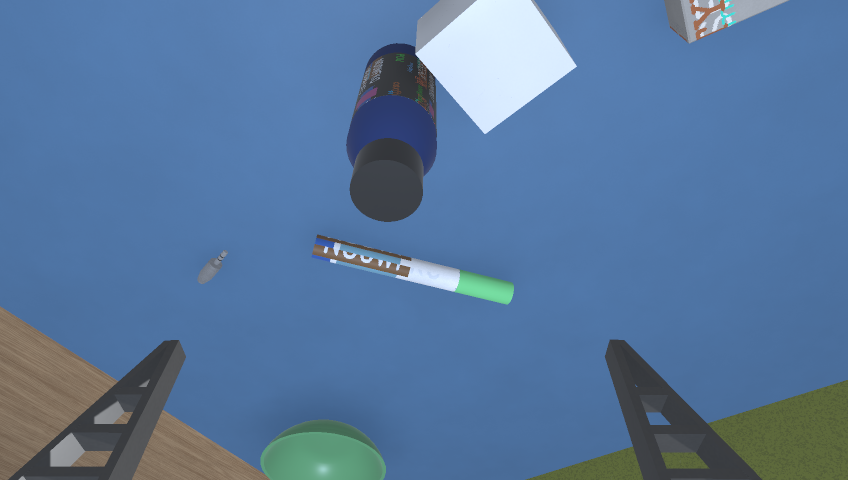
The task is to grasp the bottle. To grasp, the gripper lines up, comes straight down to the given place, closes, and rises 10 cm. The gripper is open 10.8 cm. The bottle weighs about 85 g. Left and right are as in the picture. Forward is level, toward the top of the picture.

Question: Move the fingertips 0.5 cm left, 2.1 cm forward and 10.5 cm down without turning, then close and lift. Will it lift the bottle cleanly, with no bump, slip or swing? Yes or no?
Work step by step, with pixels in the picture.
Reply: Open fingertips: (254, 103) and (533, 101)
Their height above the table: 9.2 cm
Way in: clear.
Between the pads: nothing. They close 0.8 cm to the side of it.
Answer: No
